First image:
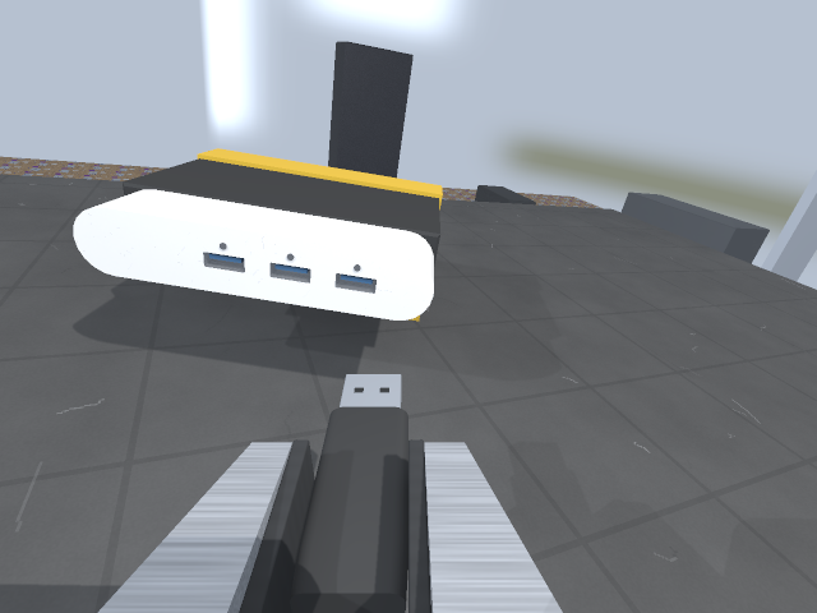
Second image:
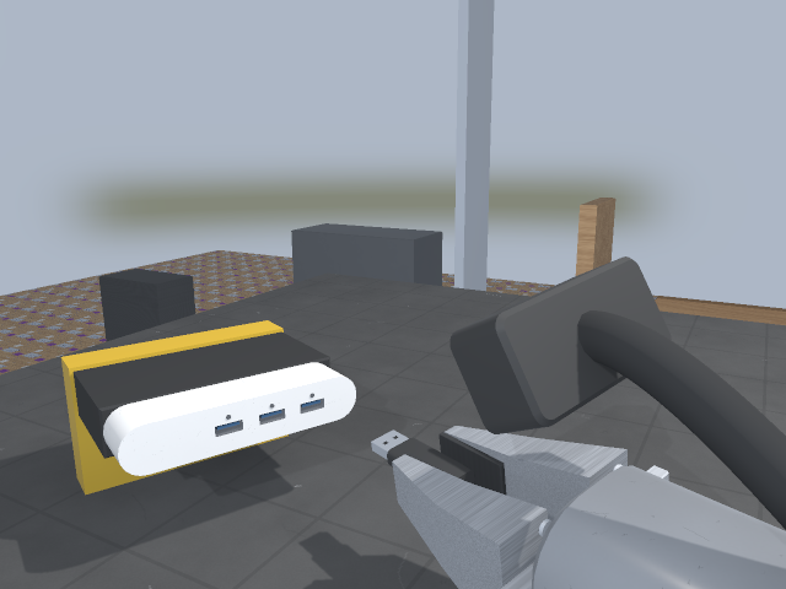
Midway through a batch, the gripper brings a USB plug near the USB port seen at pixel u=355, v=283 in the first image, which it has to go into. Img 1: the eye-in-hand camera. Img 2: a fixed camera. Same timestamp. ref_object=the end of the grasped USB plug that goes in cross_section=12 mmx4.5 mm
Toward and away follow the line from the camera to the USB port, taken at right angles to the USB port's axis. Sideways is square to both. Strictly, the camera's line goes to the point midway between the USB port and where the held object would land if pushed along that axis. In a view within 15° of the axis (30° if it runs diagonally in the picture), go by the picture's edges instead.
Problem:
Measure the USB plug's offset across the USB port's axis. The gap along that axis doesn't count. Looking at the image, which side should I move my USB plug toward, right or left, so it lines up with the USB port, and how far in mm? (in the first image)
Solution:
Left, 11 mm
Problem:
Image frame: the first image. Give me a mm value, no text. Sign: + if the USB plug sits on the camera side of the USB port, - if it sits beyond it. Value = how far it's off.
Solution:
-2
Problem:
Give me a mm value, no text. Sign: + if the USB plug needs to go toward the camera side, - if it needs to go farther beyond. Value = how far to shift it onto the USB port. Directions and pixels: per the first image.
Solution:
2
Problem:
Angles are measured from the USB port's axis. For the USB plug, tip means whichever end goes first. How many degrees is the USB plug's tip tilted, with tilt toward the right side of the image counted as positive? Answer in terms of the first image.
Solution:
-3.0°
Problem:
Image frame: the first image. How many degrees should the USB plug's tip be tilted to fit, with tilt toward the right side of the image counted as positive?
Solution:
3.0°
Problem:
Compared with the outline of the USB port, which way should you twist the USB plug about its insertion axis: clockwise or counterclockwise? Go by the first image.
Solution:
Twist it clockwise.
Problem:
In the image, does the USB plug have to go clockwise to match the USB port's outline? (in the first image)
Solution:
Yes.
